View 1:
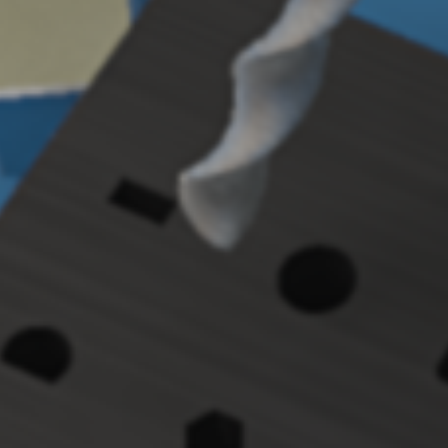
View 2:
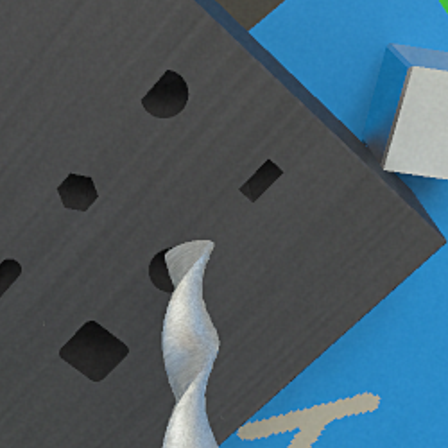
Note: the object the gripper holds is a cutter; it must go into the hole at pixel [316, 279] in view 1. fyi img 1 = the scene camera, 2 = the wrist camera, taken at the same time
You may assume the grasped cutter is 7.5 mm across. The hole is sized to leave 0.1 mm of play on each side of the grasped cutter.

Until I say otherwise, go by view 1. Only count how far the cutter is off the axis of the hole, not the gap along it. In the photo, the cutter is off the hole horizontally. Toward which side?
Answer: The left side
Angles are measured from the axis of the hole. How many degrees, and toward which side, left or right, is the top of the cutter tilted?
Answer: 23 degrees, right
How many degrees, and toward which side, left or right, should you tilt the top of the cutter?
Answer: 23 degrees, left
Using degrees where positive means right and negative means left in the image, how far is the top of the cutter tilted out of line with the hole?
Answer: 23°
